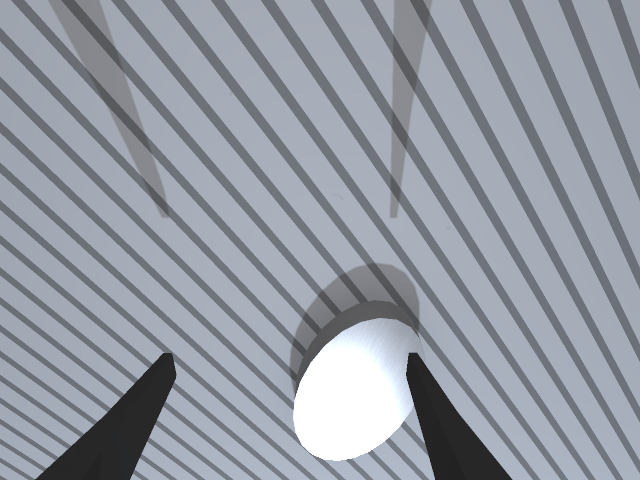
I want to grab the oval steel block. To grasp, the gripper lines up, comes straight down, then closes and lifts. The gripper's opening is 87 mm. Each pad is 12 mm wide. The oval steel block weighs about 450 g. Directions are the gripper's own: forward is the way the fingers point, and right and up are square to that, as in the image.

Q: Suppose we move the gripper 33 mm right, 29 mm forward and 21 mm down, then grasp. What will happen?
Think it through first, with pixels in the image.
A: Open fingertips: [275, 355] and [457, 354]
Their height above the table: 7 mm
Way in: clear.
The fingers overlap it by 7 mm from their tips.
Width at the pads: 55 mm
Once gripped, the pads press on it about 10° from head-on.
Weight: about 450 g
Center of mass: [355, 385], 19 mm horizontally from the middle of where it's gripped
The pads can hold that.
Answer: It's held firmly, and lifts cleanly.
